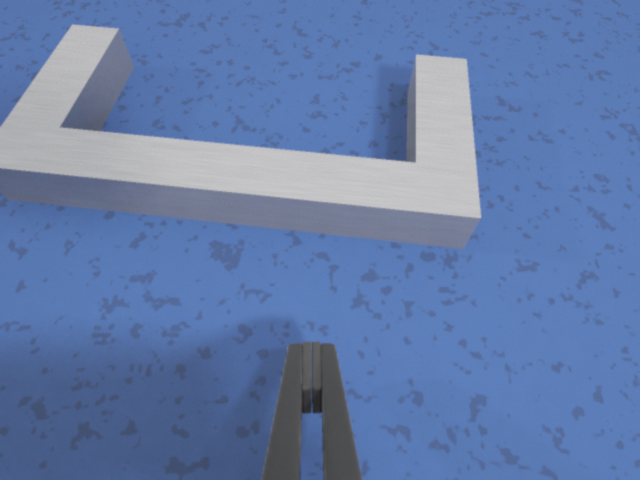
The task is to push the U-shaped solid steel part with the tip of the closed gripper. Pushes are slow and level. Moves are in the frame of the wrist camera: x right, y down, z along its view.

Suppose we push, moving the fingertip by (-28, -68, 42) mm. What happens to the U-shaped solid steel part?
It slides along with almost no turn.
